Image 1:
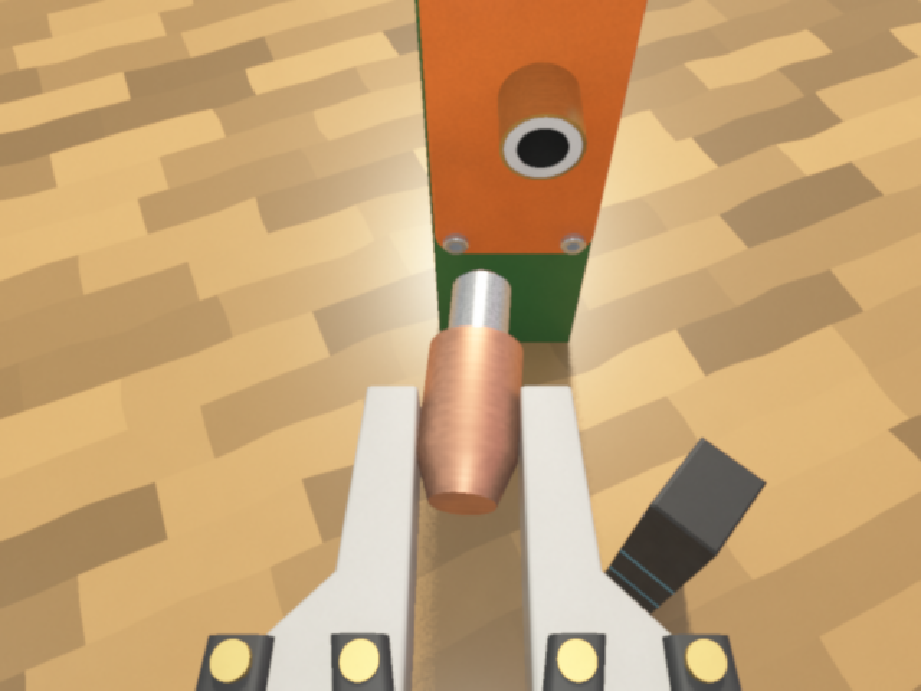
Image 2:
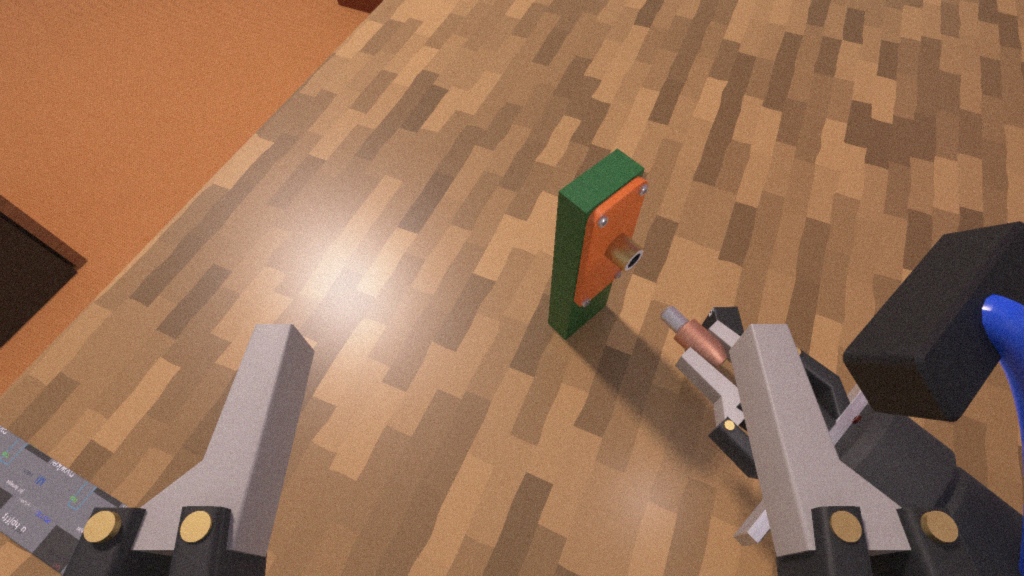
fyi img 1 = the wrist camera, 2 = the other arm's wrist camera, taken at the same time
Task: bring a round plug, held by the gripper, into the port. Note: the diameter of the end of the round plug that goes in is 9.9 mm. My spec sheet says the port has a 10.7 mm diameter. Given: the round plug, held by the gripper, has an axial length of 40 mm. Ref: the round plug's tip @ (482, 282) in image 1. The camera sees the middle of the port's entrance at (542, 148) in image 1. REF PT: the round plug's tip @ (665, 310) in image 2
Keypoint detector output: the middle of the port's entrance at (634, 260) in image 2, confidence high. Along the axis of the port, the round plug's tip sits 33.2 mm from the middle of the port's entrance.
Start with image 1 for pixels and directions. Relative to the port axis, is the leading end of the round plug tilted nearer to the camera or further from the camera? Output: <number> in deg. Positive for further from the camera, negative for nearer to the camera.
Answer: 1

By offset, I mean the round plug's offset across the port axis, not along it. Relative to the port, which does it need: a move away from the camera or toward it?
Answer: away

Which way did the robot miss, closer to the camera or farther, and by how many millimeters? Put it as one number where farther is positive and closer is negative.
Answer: -1.4 mm

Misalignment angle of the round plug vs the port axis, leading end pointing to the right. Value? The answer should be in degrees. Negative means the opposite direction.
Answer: 5

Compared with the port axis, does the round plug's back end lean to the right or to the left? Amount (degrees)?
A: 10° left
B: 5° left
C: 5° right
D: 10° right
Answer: B

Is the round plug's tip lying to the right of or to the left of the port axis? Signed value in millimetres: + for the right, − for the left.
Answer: -12.1

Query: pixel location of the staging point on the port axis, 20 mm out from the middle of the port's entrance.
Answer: (548, 225)

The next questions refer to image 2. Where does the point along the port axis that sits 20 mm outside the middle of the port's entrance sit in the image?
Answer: (660, 282)

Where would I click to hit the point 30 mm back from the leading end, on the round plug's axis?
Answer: (706, 350)

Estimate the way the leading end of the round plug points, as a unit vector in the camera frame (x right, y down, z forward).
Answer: [-0.61, -0.68, 0.40]

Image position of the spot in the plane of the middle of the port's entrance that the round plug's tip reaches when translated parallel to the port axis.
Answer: (619, 272)

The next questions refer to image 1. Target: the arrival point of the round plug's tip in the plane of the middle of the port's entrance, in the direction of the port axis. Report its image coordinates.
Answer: (481, 146)

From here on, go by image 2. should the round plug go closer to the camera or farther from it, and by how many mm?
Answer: farther from the camera, 6.7 mm

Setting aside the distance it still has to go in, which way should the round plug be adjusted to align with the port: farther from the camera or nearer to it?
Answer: Farther
